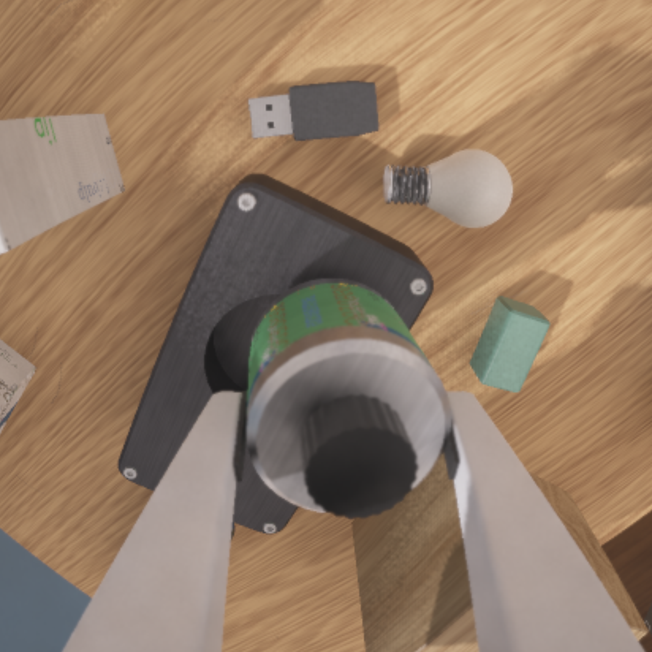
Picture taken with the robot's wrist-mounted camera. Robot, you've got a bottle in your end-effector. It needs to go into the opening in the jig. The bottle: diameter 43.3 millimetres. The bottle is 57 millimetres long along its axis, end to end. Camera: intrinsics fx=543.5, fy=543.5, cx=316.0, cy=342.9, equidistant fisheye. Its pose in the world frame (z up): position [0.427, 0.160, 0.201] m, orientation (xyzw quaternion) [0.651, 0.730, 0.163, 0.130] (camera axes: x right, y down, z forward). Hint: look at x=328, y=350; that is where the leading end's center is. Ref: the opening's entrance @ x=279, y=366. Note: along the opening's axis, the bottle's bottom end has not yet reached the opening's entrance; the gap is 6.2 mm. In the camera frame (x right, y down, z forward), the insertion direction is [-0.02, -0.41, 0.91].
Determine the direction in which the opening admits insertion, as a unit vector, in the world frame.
[0.00, 0.00, -1.00]

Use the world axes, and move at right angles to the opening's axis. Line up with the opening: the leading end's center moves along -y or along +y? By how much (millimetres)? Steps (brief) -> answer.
Move right ≈ -13.9 mm, along [-0.11, 0.99, 0.00]
Move farther from the camera ≈ 8.0 mm, along [0.99, 0.11, 0.00]
y: -13.9 × 0.99 + 8.0 × 0.11 = -12.9 mm
Answer: 12.9 mm -y

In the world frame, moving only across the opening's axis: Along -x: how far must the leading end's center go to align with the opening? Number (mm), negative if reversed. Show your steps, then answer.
Move right ≈ -13.9 mm, along [-0.11, 0.99, 0.00]
Move farther from the camera ≈ 8.0 mm, along [0.99, 0.11, 0.00]
x: -13.9 × -0.11 + 8.0 × 0.99 = 9.4 mm
Answer: -9.4

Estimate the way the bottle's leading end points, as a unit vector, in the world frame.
[0.02, -0.07, -1.00]

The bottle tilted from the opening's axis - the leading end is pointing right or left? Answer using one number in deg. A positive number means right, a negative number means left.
-4

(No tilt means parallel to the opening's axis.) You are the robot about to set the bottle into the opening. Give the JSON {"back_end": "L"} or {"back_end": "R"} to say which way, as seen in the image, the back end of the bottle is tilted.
{"back_end": "R"}

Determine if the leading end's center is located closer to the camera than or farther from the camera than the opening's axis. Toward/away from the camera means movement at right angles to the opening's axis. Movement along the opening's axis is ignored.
closer

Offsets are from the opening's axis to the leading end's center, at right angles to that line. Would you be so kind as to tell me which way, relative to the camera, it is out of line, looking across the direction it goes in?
Toward the camera
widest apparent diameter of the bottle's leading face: 140 px
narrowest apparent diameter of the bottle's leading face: 127 px
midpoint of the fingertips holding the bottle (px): x=343, y=400
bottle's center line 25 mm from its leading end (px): x=340, y=393
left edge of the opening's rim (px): x=204, y=366
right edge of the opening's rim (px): x=356, y=366
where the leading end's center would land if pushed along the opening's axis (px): x=327, y=341
